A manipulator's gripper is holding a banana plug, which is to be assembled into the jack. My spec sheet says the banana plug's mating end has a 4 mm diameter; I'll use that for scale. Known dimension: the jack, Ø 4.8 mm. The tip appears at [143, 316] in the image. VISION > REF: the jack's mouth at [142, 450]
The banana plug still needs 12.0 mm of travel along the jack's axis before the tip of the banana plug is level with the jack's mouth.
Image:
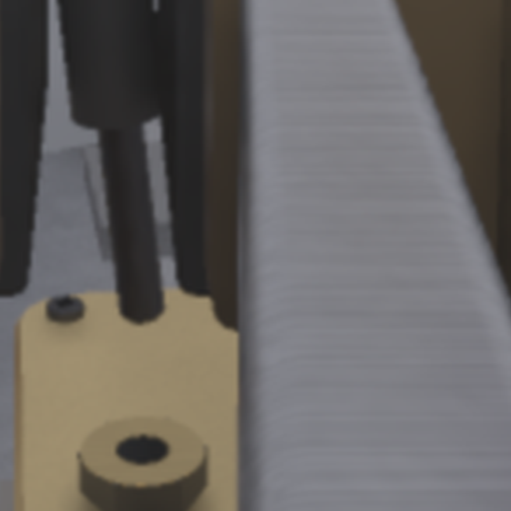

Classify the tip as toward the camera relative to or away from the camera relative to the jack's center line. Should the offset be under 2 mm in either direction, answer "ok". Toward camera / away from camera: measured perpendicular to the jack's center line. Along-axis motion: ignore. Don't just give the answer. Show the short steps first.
Tip at [143, 316], jack at [142, 450]
Gap along the axis ≈ 12.0 mm
Pushed straight in, it lands at [146, 450]
Its miss has a component of 0.6 px toward the camera
Scale that way ≈ 6.42 px/mm
Offset = 0.6 / 6.42 = 0.1 mm
So: ok

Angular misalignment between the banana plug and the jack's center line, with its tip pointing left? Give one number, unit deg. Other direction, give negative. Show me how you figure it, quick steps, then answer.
Tip at [143, 316]
20 mm back along its center line: [115, 89]
If it were straight, that would be at [137, 87]
The difference has a component of 21.4 px left
At about 11.99 px/mm, that's 21.4 / 11.99 = 1.8 mm
Its top leans asin(1.8 / 20) = 5° that way, so its tip points right
So: -5

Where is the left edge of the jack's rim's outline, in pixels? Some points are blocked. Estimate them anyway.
[115, 450]

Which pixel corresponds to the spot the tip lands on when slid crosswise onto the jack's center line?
[139, 316]

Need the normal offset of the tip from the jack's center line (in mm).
0.3 mm
